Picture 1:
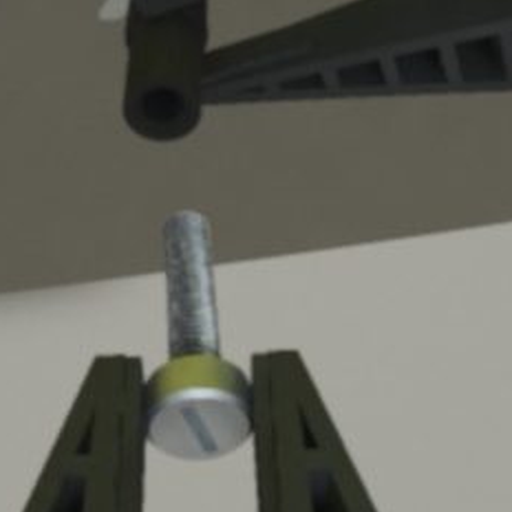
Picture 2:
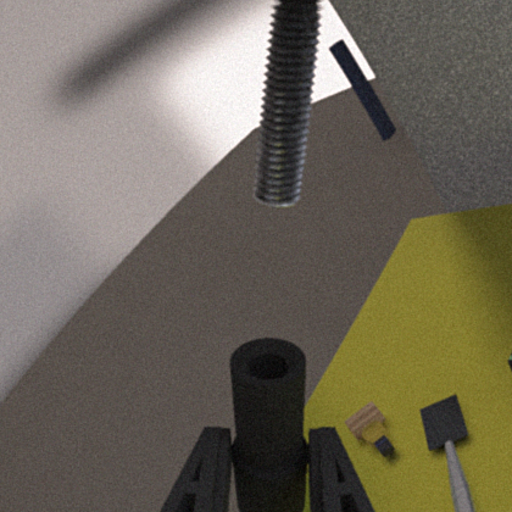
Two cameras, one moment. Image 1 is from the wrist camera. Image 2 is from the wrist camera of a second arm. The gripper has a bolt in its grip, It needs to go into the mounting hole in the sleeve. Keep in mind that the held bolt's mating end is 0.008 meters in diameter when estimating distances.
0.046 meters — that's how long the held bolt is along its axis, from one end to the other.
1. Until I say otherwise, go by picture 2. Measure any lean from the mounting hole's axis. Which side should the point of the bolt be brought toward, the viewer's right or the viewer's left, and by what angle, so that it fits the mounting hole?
The viewer's right, 6°

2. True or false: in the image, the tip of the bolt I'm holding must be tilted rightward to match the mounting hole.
True

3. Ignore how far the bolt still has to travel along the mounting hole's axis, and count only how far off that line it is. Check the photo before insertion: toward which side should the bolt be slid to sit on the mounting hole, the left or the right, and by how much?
The left, 2 mm

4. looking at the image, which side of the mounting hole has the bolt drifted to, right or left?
right

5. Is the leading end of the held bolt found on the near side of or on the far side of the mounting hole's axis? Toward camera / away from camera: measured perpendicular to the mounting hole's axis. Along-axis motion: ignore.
near side

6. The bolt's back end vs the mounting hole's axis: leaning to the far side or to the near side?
near side

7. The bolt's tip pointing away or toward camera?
away

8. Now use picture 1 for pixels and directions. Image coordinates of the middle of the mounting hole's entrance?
(162, 110)

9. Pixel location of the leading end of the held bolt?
(186, 227)

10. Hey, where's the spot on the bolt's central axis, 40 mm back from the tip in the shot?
(197, 396)

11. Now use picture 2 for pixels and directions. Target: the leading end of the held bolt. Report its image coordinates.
(275, 198)

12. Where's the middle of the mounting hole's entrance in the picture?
(268, 360)

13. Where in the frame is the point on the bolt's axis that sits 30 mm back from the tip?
(296, 18)

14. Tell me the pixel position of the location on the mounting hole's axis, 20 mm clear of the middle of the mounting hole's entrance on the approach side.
(266, 281)

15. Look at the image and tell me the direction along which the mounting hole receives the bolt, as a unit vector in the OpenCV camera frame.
[0.00, 0.82, 0.58]

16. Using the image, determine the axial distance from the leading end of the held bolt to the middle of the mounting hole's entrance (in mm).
40 mm

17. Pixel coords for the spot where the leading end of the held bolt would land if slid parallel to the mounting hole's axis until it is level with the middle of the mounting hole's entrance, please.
(276, 380)

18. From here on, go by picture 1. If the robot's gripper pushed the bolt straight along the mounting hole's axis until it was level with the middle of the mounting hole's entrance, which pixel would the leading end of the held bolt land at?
(188, 94)

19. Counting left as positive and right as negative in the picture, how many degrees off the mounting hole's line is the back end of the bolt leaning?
-2°
